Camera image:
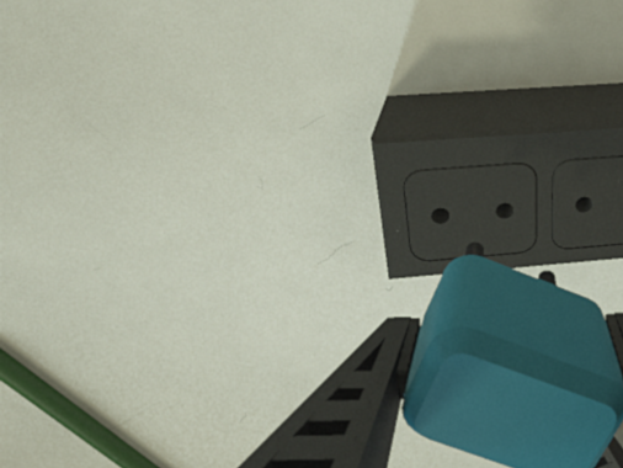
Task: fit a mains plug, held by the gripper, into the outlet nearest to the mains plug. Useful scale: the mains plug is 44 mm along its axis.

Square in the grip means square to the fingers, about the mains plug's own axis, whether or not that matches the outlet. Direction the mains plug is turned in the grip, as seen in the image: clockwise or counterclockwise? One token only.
clockwise

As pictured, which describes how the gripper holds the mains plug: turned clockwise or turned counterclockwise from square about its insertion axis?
It's held turned clockwise from square.

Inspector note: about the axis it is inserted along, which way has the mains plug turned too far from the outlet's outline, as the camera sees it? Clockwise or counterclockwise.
clockwise

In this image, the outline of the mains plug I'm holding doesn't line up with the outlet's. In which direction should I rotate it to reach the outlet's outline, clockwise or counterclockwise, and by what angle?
Counterclockwise, 25°.

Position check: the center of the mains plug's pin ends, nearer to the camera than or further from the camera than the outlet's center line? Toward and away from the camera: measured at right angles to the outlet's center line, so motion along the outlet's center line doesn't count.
nearer

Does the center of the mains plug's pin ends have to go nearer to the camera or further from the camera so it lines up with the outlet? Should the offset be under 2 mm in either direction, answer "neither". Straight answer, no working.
neither

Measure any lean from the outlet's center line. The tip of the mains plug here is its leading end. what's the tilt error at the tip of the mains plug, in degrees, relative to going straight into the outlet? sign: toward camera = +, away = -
-6°

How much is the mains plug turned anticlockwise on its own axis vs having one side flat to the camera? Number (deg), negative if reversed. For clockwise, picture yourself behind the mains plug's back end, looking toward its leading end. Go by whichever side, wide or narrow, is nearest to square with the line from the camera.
-25

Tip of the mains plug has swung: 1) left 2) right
2

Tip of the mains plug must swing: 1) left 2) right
1
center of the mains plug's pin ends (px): (511, 263)
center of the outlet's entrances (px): (472, 213)
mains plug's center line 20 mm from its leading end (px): (512, 317)
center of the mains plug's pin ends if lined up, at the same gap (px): (478, 272)
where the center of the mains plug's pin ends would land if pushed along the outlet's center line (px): (499, 206)
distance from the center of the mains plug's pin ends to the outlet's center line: 8 mm
